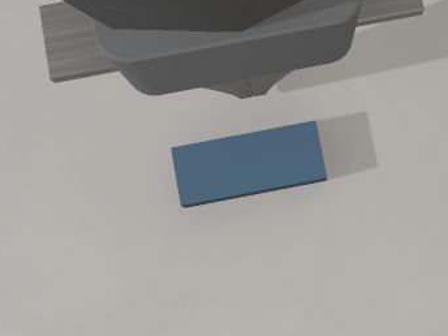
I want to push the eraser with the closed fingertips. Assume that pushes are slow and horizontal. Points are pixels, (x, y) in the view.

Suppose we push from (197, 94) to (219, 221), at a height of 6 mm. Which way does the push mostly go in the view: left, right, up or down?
down

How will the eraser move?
It slides, and turns counterclockwise by about 55° (seen from above).
